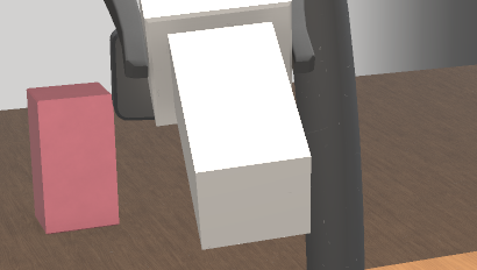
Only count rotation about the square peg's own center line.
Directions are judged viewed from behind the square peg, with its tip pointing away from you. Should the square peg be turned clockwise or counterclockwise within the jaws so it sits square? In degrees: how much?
6 degrees counterclockwise
